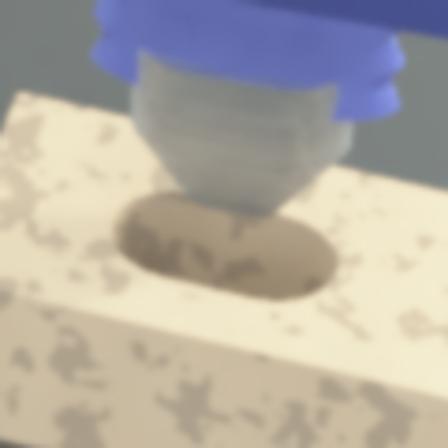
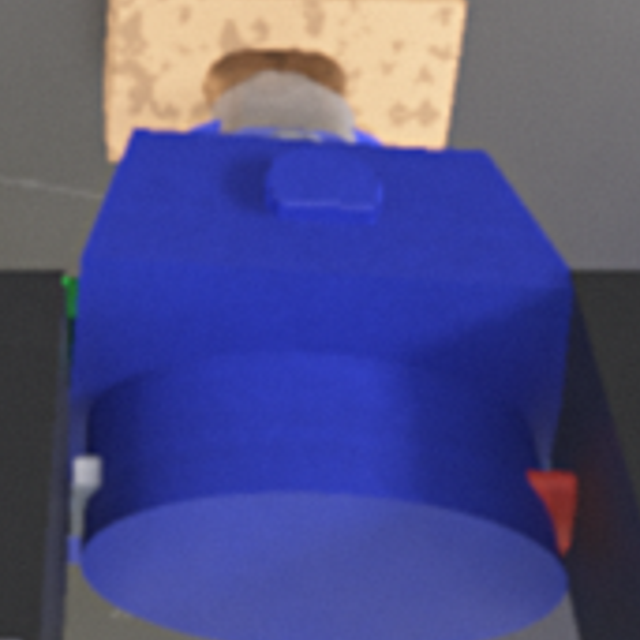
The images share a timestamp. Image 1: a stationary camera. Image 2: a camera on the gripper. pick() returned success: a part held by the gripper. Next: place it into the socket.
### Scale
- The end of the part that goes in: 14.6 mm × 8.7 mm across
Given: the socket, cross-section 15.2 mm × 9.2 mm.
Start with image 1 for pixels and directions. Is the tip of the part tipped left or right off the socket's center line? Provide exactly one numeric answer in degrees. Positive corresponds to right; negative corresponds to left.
4
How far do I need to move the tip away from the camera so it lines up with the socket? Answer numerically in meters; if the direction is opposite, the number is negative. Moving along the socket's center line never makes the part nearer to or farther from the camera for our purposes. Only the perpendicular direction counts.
-0.0019
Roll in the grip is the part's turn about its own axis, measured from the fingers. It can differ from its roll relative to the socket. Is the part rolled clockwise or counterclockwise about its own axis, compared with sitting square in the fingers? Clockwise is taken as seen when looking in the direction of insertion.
Clockwise
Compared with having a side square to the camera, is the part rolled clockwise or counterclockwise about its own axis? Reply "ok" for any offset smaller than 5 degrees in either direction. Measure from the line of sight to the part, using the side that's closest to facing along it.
Clockwise
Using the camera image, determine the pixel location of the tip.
[235, 193]
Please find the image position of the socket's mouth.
[224, 246]
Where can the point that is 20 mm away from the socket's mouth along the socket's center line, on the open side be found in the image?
[265, 1]
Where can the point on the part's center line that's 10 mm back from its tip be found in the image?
[245, 70]
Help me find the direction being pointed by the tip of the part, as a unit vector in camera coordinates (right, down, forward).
[0.01, 0.68, 0.73]
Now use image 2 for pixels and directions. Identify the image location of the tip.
[278, 88]
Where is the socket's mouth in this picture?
[274, 86]
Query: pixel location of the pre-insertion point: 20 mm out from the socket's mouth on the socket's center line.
[300, 215]
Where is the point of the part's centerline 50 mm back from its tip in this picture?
[315, 480]
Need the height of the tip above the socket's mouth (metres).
0.0029 m
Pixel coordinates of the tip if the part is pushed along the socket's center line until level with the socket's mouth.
[275, 71]
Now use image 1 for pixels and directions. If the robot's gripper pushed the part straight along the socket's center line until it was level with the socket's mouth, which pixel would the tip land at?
[229, 228]
